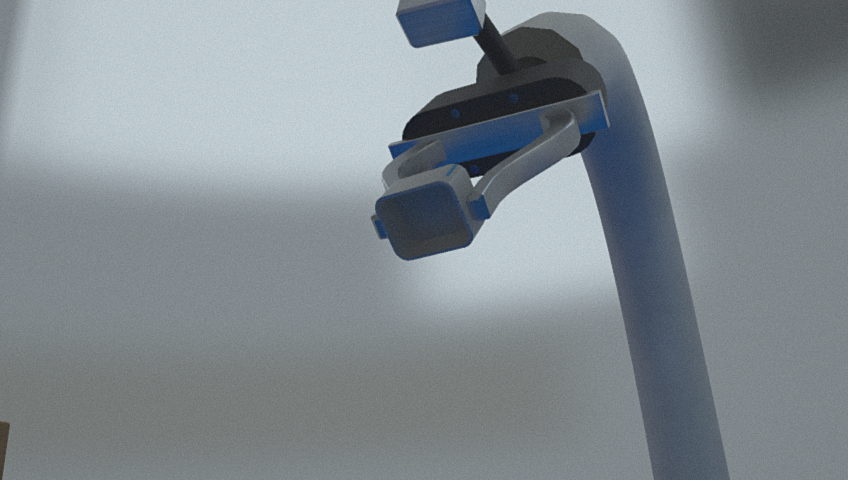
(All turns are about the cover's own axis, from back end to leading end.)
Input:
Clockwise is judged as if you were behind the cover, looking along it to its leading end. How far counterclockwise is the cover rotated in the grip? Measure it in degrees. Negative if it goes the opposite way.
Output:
-4

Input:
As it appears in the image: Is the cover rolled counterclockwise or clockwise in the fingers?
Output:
Counterclockwise
